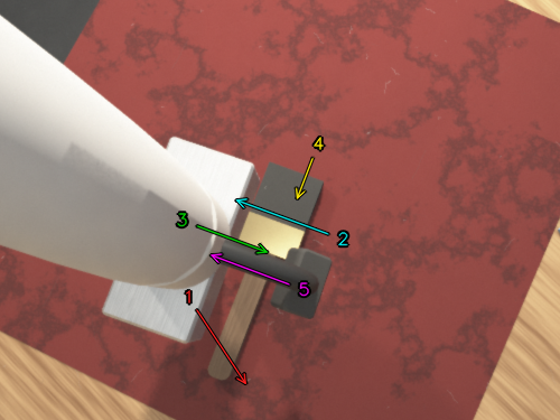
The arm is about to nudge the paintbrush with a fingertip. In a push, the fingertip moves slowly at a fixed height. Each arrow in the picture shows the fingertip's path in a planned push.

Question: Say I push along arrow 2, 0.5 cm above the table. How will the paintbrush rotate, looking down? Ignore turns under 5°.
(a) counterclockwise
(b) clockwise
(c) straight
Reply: a
